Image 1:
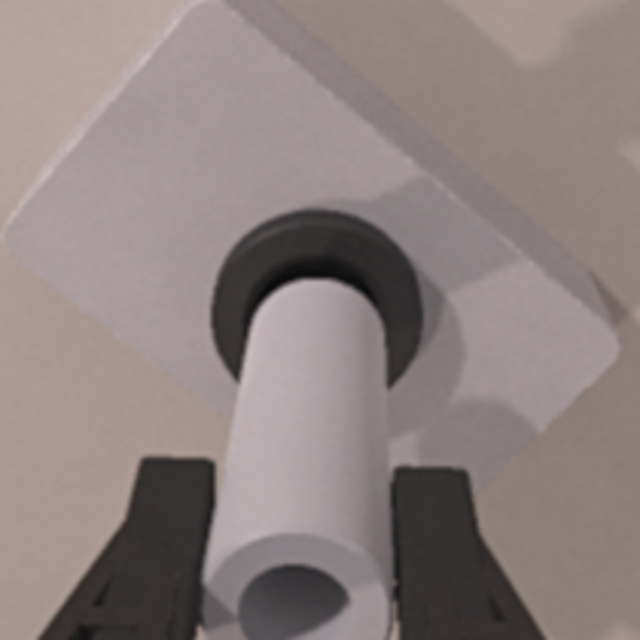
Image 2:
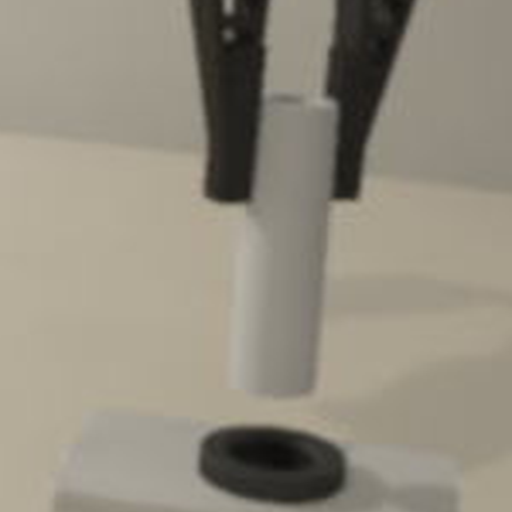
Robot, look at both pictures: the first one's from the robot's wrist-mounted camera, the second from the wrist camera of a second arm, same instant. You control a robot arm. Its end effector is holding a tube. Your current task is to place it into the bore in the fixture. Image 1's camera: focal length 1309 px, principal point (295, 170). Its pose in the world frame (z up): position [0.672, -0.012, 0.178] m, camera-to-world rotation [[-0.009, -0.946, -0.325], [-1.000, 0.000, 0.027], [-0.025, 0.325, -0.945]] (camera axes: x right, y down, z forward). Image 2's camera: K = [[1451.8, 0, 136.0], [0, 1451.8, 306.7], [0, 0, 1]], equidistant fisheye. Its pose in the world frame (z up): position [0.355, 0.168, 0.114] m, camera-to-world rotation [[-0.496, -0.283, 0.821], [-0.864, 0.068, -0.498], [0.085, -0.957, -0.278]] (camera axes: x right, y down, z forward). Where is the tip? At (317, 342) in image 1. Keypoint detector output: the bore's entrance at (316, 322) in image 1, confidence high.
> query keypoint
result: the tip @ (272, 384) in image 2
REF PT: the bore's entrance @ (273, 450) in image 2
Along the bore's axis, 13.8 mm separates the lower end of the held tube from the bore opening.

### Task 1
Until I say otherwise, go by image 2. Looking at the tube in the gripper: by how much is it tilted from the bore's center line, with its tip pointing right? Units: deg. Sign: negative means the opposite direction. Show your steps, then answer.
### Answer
Tip at (272, 384)
50 mm back along its center line: (289, 153)
If it were straight, that would be at (299, 154)
The difference has a component of 9.8 px left
At about 4.86 px/mm, that's 9.8 / 4.86 = 2.0 mm
Its back end leans asin(2.0 / 50) = 2° that way, so its tip points right
So: 2
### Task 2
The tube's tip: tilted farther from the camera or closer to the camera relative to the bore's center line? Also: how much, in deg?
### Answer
Closer, 1°
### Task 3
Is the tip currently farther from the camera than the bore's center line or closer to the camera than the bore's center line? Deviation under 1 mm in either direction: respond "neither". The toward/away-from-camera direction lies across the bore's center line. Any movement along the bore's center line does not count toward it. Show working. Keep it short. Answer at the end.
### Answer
Image 2: tip at (272, 384), bore at (273, 450)
Image 1: tip at (317, 342), bore at (316, 322)
Let g be the gap along the axis, d the offset away from image 2's camera, and s the offset to the right in image 2
s ≈ -2.0 mm
In image 2 it looks 14.0 mm out along the axis: 0.93 g + 0.36 d = 14.0
In image 1 it looks 2.7 mm out along the axis: 0.43 g - 0.73 d + 0.53 s = 2.7
Solving: g = 13.9 mm, d = 3.0 mm
So: Farther
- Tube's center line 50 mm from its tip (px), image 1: (301, 546)
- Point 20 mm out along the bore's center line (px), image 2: (284, 362)
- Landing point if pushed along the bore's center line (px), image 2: (265, 444)
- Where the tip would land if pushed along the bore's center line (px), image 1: (318, 300)
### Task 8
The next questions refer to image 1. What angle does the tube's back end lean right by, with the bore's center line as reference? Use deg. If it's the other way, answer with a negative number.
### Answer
-1
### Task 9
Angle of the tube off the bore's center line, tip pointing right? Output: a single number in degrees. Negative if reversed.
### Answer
1
